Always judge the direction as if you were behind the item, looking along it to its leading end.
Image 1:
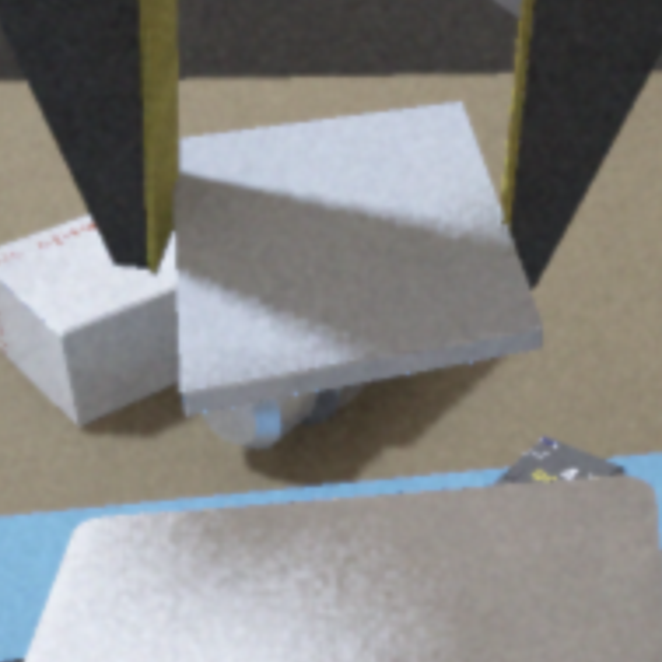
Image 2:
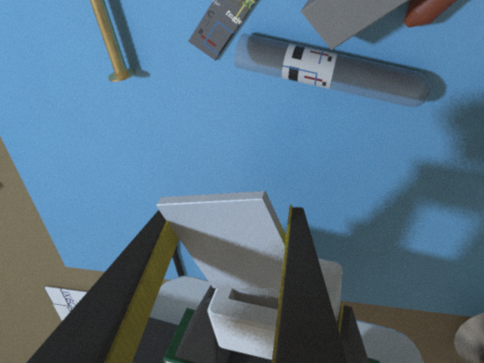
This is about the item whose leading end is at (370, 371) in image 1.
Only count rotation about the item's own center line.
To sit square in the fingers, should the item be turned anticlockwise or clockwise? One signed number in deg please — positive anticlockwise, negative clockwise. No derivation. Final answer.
+7

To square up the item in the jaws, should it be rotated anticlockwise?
yes
